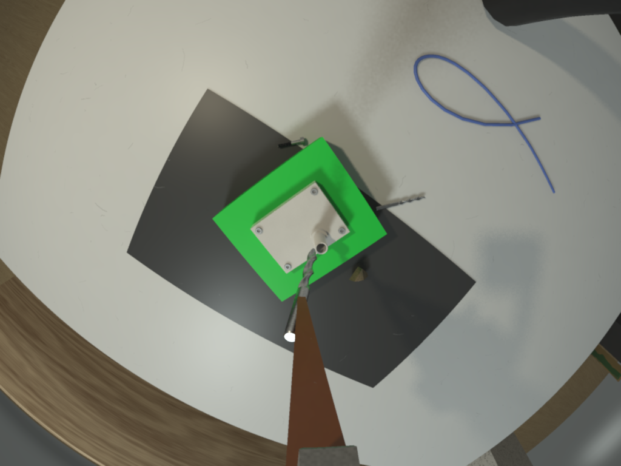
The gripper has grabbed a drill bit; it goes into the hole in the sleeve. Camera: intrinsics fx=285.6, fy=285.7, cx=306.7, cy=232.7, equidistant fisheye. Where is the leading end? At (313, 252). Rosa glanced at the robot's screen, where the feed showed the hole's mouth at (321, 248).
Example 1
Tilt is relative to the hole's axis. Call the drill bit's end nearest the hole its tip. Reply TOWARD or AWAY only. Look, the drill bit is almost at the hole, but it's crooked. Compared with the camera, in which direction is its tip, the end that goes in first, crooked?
TOWARD
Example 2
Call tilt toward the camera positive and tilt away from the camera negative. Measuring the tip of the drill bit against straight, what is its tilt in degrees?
+5°
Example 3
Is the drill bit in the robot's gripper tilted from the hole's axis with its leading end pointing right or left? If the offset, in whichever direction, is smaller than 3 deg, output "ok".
right
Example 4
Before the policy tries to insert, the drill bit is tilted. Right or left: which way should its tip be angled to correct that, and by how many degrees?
Left, 10 degrees
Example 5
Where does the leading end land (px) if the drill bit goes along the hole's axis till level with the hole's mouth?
(313, 248)
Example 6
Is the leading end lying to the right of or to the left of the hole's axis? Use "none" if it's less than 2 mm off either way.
left
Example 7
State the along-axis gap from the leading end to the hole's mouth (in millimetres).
7.4 mm
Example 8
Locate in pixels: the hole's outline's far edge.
(321, 252)
